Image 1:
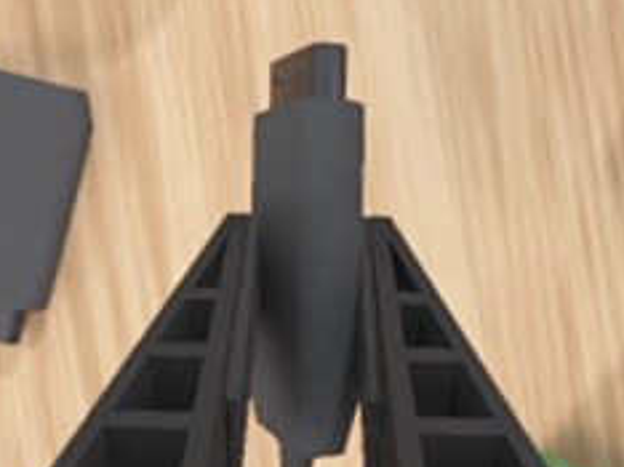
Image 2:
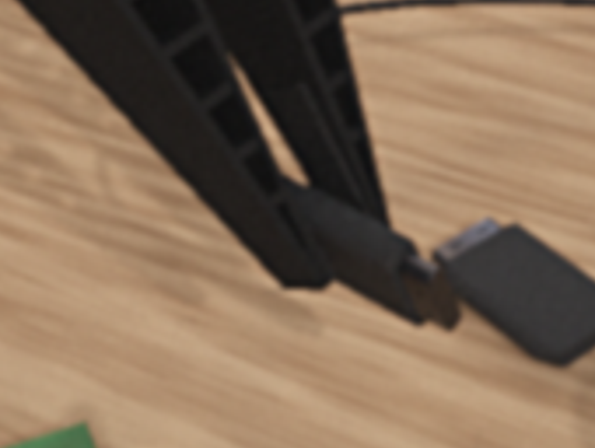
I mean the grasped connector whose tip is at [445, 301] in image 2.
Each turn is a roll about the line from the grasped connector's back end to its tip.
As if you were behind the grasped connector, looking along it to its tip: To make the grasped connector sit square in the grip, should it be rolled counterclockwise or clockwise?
Counterclockwise
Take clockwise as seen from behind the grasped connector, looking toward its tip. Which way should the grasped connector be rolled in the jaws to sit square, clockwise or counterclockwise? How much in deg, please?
19° counterclockwise
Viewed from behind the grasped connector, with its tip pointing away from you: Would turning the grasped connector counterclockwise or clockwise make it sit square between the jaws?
Counterclockwise
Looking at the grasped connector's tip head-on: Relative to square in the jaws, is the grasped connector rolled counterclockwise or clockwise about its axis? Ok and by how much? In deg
19° counterclockwise
